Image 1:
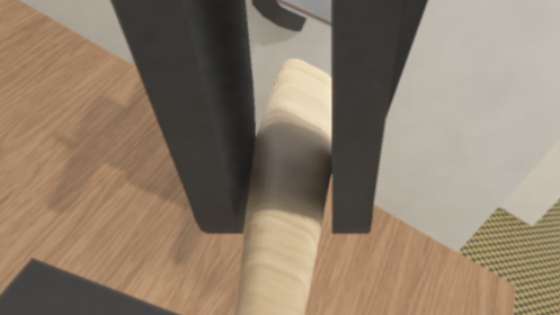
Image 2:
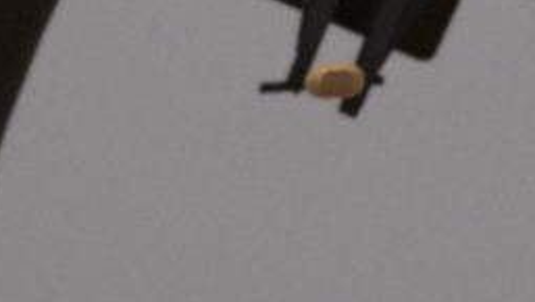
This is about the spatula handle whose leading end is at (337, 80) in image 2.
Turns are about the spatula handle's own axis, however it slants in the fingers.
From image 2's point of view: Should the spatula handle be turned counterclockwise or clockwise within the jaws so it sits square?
Clockwise
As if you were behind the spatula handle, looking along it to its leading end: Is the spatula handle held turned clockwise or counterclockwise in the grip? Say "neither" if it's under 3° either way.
Clockwise
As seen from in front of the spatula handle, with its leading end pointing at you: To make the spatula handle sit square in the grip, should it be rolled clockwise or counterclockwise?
Clockwise
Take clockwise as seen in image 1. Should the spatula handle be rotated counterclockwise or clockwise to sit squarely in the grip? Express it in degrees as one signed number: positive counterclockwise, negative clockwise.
26
